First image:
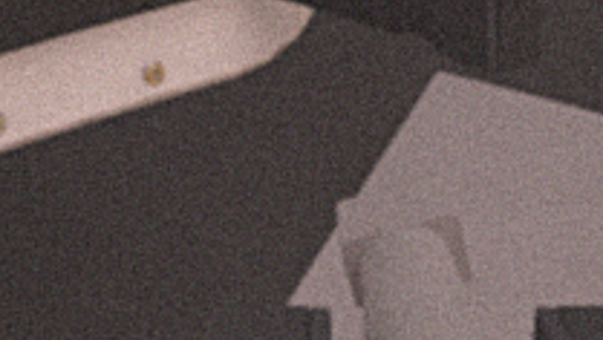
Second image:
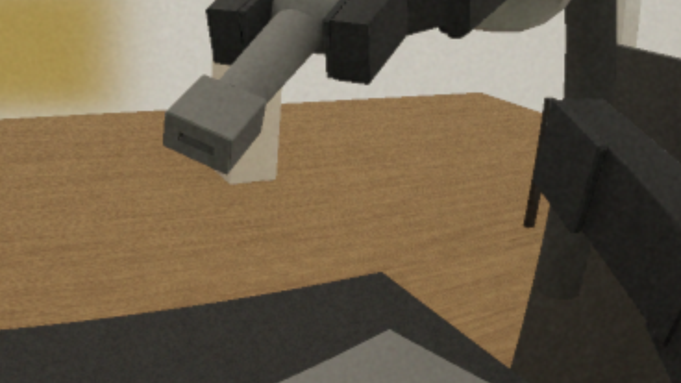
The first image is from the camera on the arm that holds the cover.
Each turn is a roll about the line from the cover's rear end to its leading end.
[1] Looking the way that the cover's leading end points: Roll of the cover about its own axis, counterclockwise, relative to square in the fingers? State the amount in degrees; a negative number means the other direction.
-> +16

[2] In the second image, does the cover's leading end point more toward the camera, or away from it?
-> toward

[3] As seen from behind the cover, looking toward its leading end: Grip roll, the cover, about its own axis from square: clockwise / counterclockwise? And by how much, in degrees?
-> 16° counterclockwise

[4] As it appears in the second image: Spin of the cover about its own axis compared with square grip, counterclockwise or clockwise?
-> clockwise

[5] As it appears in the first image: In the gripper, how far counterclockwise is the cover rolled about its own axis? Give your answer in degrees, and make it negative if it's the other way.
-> +16
